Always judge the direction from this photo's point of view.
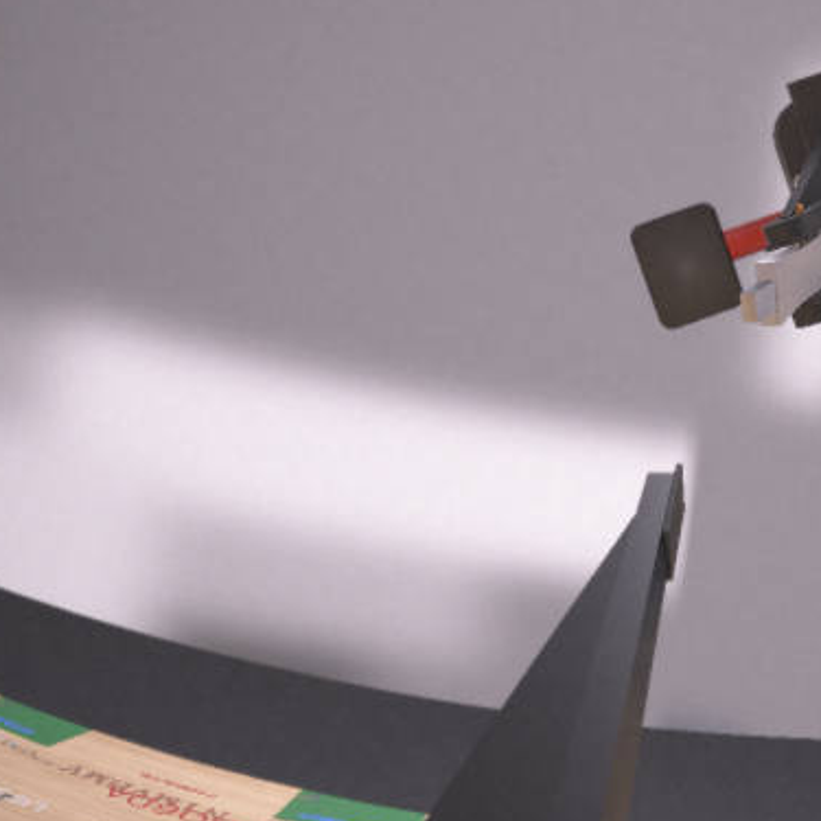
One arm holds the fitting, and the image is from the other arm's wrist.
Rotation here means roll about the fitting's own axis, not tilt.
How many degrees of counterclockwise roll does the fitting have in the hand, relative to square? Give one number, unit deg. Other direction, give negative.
-14
